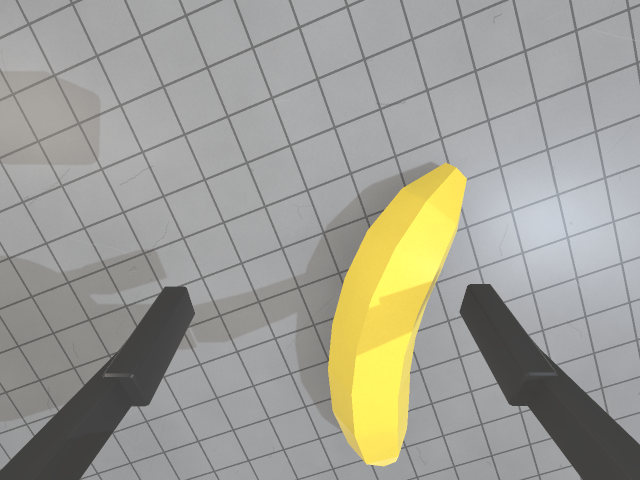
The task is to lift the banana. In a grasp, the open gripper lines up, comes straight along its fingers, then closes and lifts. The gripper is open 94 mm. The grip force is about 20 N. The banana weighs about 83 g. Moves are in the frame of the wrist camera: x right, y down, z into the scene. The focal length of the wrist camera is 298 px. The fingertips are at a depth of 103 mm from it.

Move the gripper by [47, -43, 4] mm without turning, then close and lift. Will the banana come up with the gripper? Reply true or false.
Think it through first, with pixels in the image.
Open fingertips: [325, 181] and [588, 177]
Their height above the table: 20 mm
Way in: clear.
The fingers overlap it by 4 mm from their tips.
They only catch its edge, so the first finger pushes it aside.
Answer: false

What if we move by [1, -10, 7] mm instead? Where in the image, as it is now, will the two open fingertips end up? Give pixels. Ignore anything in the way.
[201, 271] and [454, 268]

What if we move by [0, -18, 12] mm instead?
[205, 248] and [447, 245]
